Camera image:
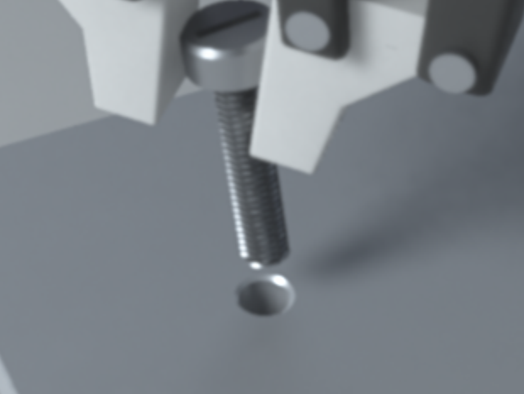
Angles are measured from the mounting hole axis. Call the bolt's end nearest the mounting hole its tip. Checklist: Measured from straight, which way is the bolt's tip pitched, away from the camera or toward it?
The tip is pitched 3° toward the camera.
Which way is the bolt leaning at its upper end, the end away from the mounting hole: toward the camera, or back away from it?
Back away from it
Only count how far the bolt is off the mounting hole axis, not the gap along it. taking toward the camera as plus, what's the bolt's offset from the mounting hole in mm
-0.7 mm
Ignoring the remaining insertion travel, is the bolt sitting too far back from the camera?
Yes.
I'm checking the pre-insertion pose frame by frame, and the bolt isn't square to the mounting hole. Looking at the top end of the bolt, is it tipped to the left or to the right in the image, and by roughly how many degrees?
To the left, about 7°
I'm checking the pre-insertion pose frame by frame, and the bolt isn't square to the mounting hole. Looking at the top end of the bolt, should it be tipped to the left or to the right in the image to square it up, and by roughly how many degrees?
To the right, about 7°
